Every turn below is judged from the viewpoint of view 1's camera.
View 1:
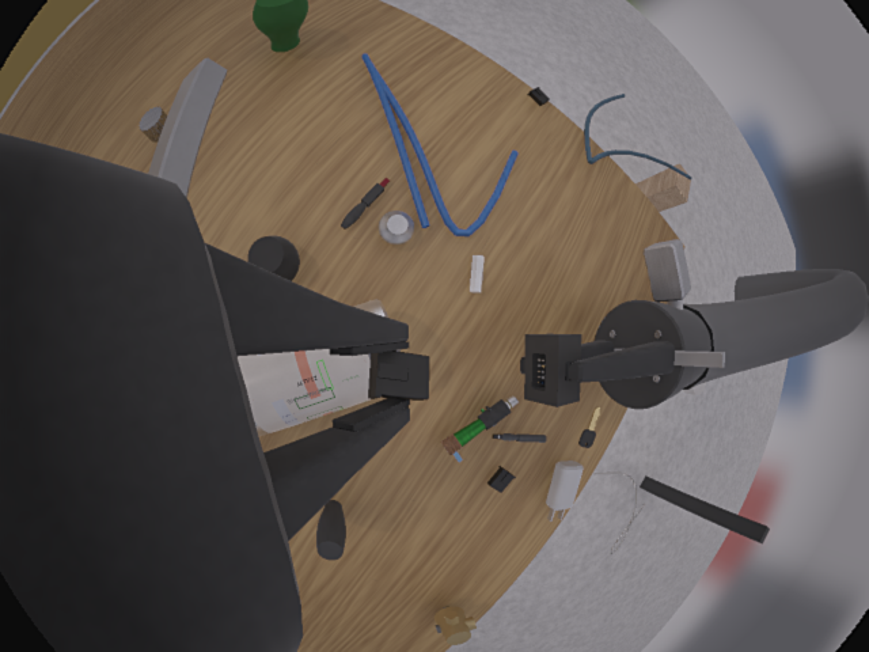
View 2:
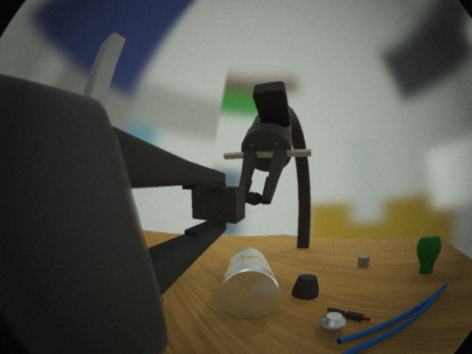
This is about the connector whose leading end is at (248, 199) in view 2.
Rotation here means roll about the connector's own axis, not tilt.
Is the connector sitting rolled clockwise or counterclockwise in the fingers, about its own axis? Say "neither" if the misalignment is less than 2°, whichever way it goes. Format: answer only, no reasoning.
counterclockwise

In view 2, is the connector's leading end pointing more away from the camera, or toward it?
toward
